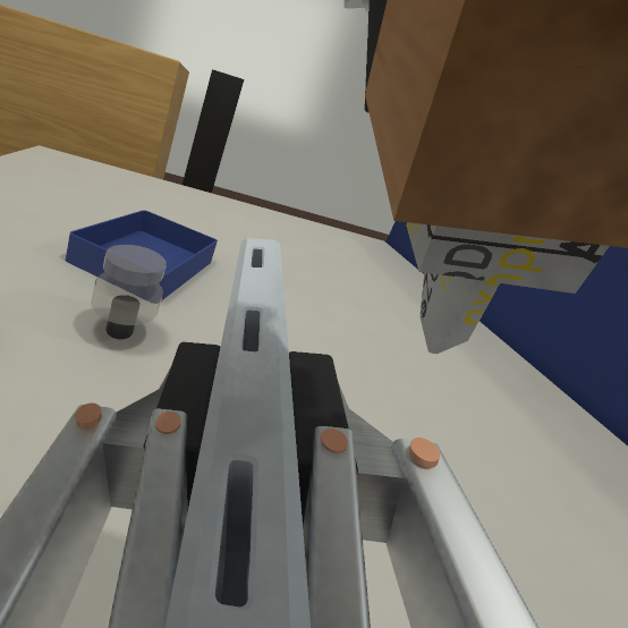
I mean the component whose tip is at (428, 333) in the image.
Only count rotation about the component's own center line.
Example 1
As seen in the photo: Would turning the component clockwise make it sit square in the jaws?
no

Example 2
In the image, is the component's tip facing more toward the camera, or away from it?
away

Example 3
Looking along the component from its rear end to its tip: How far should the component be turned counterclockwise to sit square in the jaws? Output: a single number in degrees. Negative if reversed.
12
